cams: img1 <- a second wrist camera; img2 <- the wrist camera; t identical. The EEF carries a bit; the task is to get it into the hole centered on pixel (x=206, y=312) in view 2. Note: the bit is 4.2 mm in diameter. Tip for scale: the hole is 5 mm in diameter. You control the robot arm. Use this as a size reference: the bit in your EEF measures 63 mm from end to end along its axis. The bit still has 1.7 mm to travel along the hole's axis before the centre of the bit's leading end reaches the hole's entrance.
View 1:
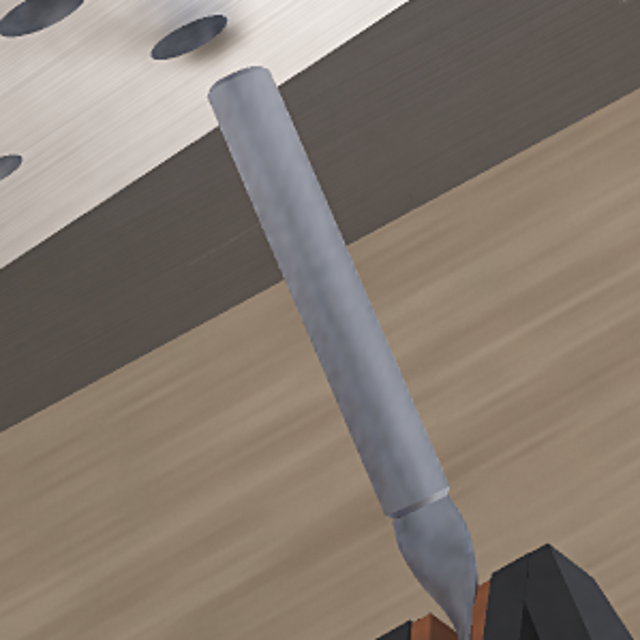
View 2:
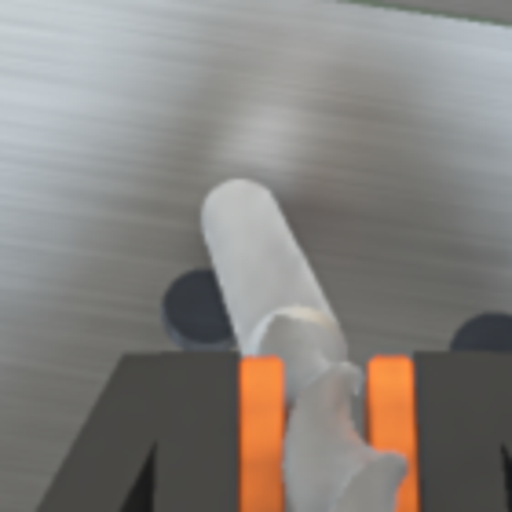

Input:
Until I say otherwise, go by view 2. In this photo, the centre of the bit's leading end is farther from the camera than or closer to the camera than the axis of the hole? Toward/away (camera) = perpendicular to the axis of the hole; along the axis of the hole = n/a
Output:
Closer

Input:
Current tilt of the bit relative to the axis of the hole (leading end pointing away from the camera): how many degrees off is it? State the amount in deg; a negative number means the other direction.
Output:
3

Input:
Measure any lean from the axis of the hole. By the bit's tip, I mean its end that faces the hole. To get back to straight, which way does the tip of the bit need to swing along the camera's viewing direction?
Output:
Toward the camera

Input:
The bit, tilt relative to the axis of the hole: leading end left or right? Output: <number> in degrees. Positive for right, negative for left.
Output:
-6

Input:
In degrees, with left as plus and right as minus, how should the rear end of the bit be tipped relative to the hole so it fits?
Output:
+6°
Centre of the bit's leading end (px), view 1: (235, 77)
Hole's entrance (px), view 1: (189, 37)
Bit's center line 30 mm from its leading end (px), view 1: (433, 537)
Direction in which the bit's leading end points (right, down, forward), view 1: [-0.41, -0.89, 0.22]
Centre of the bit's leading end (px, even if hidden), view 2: (239, 216)
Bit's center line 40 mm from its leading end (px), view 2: (336, 452)
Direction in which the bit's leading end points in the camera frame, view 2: [-0.09, -0.10, 0.99]
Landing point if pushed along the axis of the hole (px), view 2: (239, 208)
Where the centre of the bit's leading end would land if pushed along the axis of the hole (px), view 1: (223, 54)

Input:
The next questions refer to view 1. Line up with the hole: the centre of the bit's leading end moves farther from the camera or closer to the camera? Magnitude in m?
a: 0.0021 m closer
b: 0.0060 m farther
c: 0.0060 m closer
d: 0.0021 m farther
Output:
c

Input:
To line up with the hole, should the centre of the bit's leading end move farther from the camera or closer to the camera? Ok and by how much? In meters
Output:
Closer, 0.0060 m

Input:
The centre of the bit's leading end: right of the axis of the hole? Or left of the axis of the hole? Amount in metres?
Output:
Right, 0.0014 m
